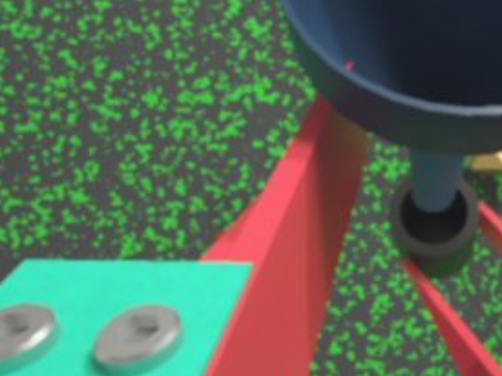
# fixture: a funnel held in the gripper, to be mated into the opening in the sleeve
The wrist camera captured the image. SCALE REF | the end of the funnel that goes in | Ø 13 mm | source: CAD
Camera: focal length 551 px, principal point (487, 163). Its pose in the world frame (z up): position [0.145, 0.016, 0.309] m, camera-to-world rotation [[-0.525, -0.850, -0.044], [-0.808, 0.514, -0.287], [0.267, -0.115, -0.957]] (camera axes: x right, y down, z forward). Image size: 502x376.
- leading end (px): (433, 191)
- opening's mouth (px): (434, 211)
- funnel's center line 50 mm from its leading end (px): (448, 76)
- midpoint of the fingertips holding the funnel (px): (454, 94)
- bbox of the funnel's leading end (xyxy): [411, 172, 454, 212]
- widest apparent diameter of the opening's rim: 69 px
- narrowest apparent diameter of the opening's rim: 65 px
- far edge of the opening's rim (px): (431, 179)
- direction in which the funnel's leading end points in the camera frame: [-0.14, 0.41, 0.90]
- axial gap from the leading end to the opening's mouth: 28 mm
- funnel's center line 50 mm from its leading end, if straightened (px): (425, 79)
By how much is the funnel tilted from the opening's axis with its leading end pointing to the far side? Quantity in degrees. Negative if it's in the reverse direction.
-0.3
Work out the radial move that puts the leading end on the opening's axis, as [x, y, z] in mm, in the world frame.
[3.9, -2.3, -1.5]
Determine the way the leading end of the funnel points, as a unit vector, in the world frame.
[-0.32, 0.07, -0.95]
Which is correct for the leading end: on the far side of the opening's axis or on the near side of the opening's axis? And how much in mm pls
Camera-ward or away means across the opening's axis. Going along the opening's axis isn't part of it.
near side, 5 mm
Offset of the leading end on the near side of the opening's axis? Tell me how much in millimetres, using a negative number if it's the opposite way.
+5
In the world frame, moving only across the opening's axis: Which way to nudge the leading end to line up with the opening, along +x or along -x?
+x
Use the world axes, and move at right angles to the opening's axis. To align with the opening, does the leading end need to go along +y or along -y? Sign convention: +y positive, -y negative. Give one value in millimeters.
-2
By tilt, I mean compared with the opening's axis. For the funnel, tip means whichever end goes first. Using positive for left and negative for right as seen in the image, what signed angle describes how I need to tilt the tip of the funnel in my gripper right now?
-4.1°
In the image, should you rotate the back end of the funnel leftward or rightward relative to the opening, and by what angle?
Leftward, 4.1°
